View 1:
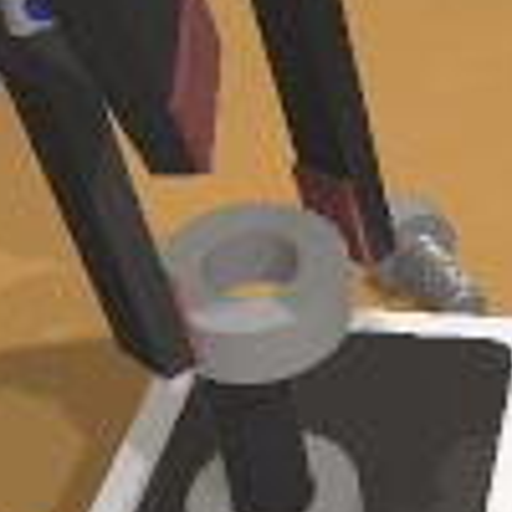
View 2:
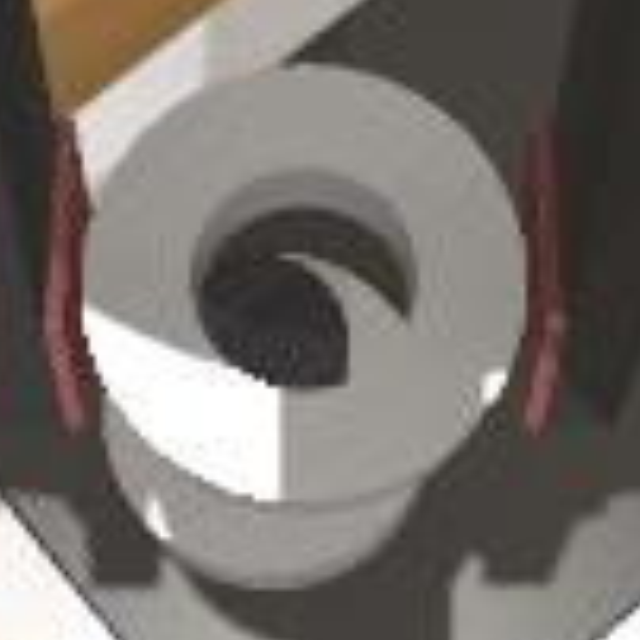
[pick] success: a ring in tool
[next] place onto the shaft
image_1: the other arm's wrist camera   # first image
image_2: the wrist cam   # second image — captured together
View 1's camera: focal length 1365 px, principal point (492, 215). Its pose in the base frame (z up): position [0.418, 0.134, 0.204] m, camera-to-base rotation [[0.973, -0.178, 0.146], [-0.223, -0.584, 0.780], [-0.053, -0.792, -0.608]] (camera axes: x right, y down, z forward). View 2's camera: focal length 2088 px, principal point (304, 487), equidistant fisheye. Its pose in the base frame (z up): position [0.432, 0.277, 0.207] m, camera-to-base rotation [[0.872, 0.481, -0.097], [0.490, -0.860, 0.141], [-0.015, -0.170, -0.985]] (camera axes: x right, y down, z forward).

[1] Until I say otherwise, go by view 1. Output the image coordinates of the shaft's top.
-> (248, 384)

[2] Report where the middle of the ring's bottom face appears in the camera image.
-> (258, 315)

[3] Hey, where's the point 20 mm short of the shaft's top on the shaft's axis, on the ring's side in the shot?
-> (228, 296)

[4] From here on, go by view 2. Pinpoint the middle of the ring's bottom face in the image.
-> (304, 308)

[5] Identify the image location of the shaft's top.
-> (257, 340)

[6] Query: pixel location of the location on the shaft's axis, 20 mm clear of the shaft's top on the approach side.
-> (247, 275)

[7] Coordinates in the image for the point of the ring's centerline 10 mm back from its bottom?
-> (304, 282)

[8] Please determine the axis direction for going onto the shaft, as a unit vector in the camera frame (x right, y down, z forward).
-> [0.02, 0.17, 0.99]

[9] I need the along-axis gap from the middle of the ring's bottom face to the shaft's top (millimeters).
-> 13.8

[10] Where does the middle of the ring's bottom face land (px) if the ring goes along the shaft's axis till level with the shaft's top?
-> (306, 351)

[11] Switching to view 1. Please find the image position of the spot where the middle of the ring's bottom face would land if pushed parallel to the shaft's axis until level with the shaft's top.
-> (270, 374)

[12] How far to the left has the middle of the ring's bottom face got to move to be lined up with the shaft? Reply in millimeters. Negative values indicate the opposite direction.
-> 4.1

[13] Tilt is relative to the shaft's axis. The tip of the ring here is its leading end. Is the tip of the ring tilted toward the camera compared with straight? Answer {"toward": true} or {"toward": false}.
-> {"toward": false}

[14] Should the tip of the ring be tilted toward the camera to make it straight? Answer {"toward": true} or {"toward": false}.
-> {"toward": true}

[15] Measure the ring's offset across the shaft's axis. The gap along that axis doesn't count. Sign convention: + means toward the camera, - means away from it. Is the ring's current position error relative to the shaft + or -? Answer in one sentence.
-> The error is -.

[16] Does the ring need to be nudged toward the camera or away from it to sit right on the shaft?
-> Toward it
